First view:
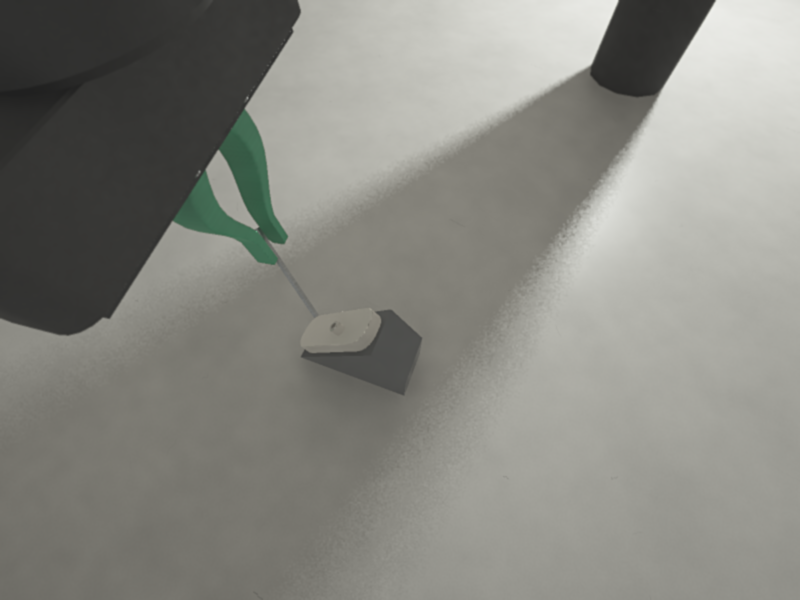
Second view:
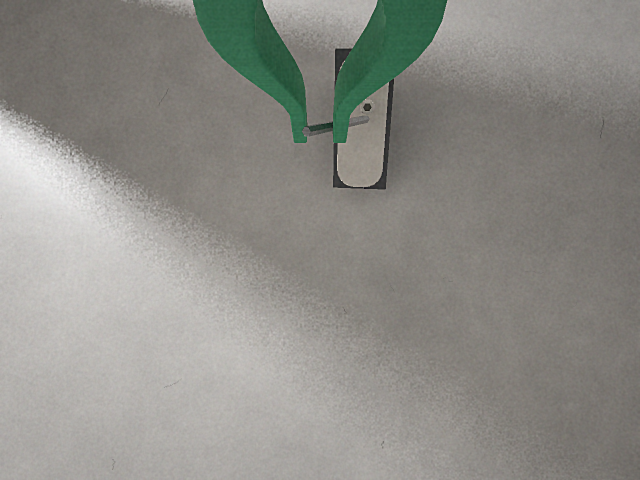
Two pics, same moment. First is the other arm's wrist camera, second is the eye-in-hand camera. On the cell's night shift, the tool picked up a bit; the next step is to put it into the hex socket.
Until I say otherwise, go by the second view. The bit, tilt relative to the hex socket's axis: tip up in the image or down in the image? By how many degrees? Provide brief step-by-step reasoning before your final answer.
Tip at (366, 118)
50 mm back along its center line: (308, 130)
If it were straight, that would be at (362, 131)
The difference has a component of 1.0 px down in the image
At about 3.46 px/mm, that's 1.0 / 3.46 = 0.3 mm
Its rear end leans asin(0.3 / 50) = 0° that way
Final answer: 0°
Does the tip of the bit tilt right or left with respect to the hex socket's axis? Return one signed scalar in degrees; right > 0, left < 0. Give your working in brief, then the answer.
Tip at (366, 118)
50 mm back along its center line: (308, 130)
If it were straight, that would be at (362, 131)
The difference has a component of 54.7 px left
At about 3.31 px/mm, that's 54.7 / 3.31 = 16.5 mm
Its rear end leans asin(16.5 / 50) = 19° that way, so its tip points right
Final answer: 19
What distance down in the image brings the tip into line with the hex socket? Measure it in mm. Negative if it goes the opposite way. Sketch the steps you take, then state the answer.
Tip at (366, 118), hex socket at (367, 107)
Gap along the axis ≈ 9.0 mm
Pushed straight in, it lands at (366, 117)
Its miss has a component of 10.2 px down in the image
Scale that way ≈ 2.39 px/mm
Offset = 10.2 / 2.39 = 4.3 mm
Final answer: -4.3
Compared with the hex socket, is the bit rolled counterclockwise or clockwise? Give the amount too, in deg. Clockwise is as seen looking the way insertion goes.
Unclear from this view: somewhere between 12° clockwise and 19° counterclockwise. I'd look again from closer, or from another side.
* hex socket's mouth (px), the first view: (333, 325)
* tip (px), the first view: (316, 316)
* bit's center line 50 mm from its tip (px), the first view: (258, 230)
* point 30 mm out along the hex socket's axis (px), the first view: (288, 290)
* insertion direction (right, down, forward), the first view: [0.62, 0.59, 0.53]
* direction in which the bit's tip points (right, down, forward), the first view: [0.47, 0.82, 0.33]
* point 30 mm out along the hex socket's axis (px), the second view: (365, 111)
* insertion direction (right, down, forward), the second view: [0.14, -0.39, 0.91]
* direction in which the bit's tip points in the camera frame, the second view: [0.46, -0.36, 0.81]
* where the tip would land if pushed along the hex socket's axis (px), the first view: (328, 325)
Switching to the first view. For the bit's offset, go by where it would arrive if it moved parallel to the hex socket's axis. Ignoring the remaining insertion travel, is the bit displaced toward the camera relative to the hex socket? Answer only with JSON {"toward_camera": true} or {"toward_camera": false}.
{"toward_camera": false}
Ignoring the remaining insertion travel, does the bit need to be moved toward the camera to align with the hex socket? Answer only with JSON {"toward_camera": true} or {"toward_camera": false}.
{"toward_camera": true}
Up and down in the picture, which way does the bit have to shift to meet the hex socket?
Up
